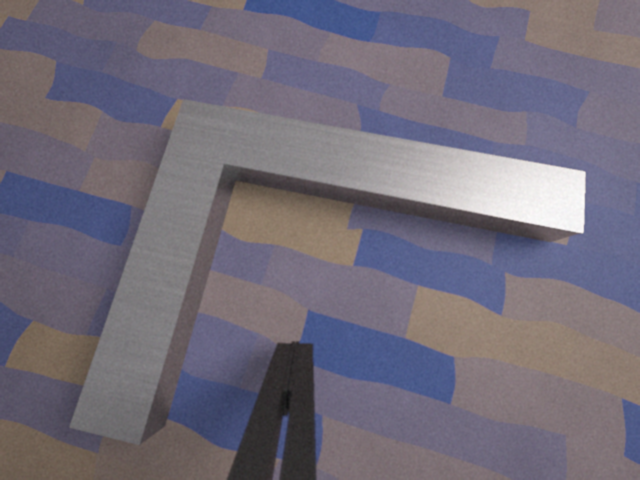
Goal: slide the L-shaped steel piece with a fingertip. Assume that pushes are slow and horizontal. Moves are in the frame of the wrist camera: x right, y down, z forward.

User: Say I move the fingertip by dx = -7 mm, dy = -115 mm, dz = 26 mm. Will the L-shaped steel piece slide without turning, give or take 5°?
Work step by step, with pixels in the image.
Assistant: The push goes from [295, 352] to [284, 71].
In the image, it goes mostly up.
The center of mass is at [293, 213].
The push's line passes through the center of mass.
Pushing up, through the center of mass, slides it with almost no turn.
Answer: Yes

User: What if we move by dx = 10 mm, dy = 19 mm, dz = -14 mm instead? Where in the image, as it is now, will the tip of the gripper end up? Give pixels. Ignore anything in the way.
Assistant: [325, 427]

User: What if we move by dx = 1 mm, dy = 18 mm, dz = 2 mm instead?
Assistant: [297, 400]

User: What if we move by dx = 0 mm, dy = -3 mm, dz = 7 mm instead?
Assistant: [297, 337]
